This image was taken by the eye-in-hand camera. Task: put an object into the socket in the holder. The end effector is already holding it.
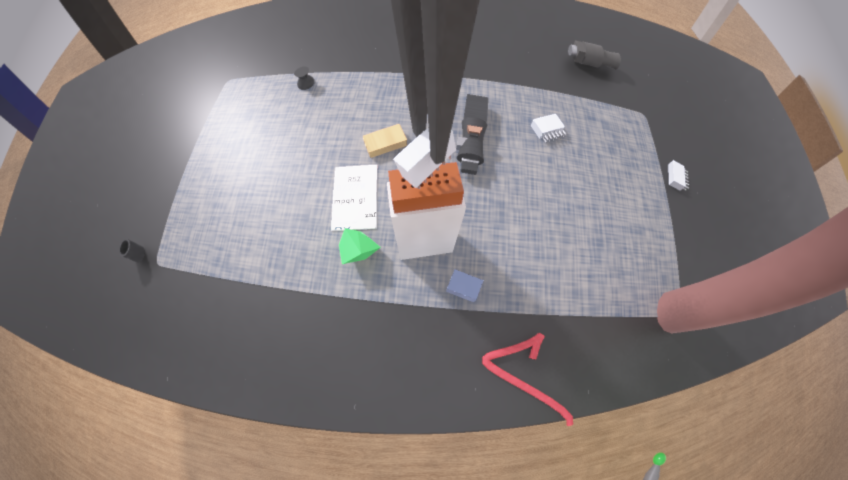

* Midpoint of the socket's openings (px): (425, 180)
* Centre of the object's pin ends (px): (431, 169)
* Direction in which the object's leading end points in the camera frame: [0.17, 0.28, 0.95]
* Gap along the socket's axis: 8 mm
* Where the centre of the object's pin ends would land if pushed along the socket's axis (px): (431, 177)
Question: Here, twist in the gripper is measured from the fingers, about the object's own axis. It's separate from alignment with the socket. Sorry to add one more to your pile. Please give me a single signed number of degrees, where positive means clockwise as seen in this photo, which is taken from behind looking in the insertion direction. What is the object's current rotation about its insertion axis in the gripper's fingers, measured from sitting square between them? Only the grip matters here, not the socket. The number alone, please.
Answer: -16
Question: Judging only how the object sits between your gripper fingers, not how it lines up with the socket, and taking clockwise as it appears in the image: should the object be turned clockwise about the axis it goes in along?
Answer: Yes
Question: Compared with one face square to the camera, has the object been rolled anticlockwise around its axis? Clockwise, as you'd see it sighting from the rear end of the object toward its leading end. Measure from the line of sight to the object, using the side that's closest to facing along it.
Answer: Yes
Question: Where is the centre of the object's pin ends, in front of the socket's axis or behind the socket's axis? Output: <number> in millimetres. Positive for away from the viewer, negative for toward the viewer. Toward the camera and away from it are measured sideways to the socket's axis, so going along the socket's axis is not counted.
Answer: 2
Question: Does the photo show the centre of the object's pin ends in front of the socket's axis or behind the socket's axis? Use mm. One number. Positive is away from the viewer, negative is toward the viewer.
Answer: 2
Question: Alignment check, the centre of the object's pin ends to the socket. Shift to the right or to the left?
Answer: Left
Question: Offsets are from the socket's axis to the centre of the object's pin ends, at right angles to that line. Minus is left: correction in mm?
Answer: -4 mm
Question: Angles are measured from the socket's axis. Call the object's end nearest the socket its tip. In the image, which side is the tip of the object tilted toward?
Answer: Right
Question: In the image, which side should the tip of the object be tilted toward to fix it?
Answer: Left
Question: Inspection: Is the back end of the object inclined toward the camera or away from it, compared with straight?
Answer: The back end is inclined 9° toward the camera.
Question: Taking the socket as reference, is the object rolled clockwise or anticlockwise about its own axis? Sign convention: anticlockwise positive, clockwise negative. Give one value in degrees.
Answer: 34
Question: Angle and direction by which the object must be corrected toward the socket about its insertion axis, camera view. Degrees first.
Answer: 34° clockwise
